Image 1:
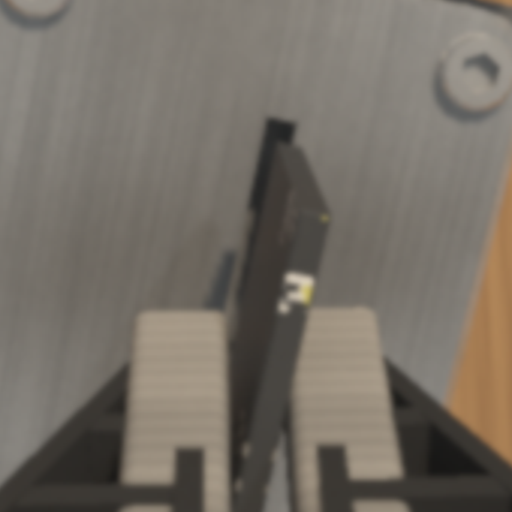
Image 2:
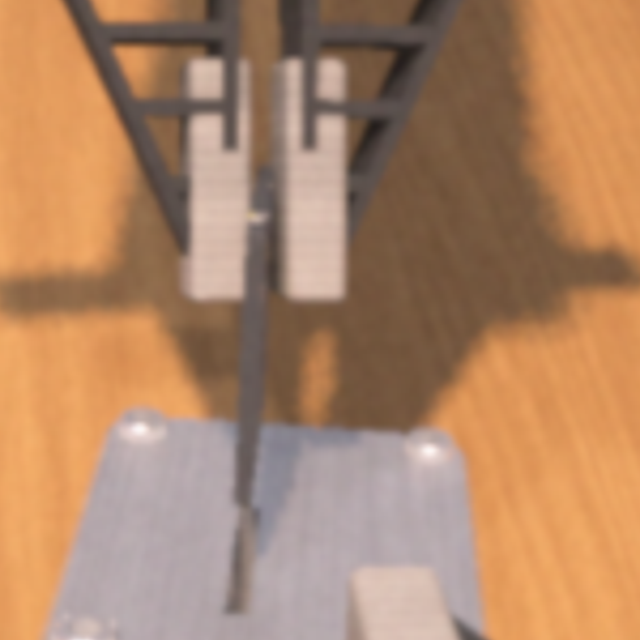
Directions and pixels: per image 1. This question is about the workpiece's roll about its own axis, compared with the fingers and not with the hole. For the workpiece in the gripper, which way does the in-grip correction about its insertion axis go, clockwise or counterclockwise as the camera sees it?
counterclockwise
